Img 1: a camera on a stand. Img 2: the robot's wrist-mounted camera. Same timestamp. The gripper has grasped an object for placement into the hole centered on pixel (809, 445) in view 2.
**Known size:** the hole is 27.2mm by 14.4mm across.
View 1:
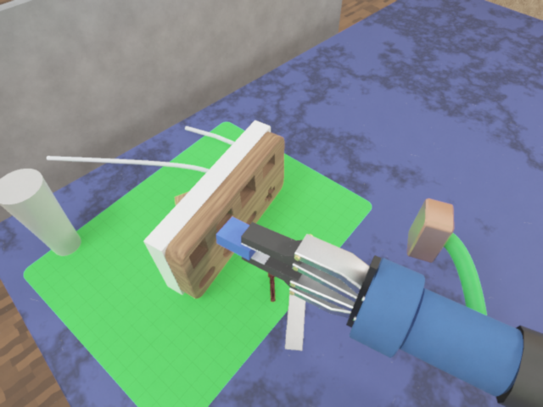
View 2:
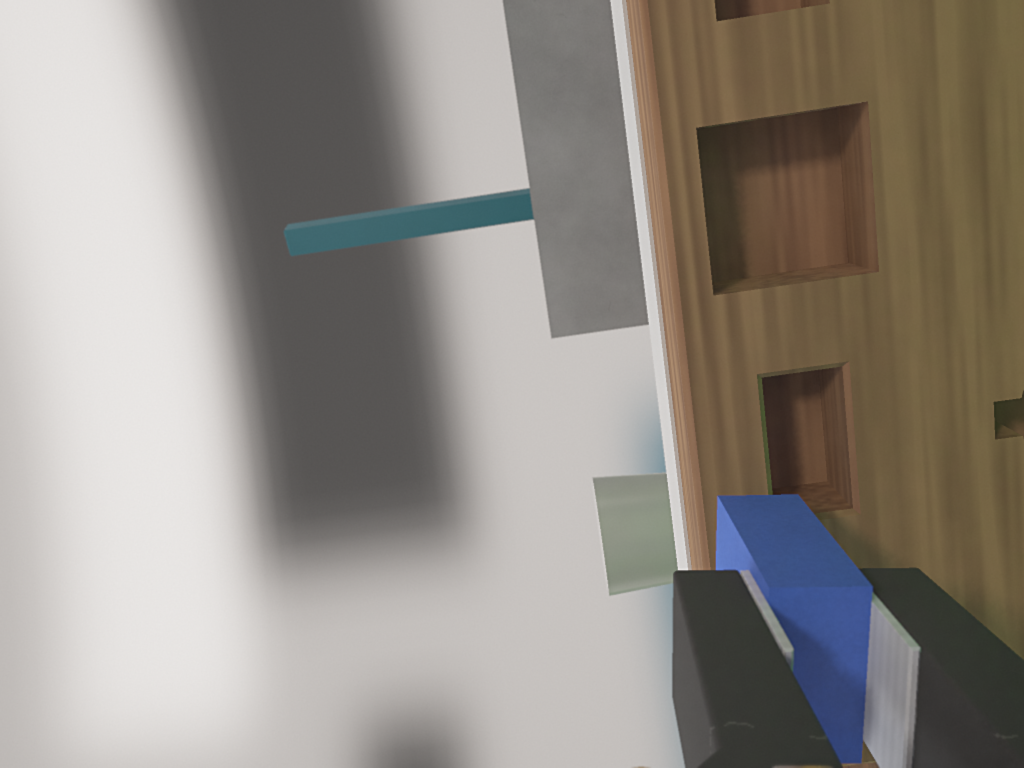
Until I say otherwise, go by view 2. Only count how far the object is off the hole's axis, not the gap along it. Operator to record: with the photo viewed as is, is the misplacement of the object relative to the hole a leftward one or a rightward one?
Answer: Leftward

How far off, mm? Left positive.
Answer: 12 mm

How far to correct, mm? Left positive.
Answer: -12 mm

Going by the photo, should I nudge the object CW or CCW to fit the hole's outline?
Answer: Nudge it 7° CCW.

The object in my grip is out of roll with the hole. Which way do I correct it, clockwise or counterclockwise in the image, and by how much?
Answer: Counterclockwise, by 7°.

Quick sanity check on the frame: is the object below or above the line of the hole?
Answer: Below
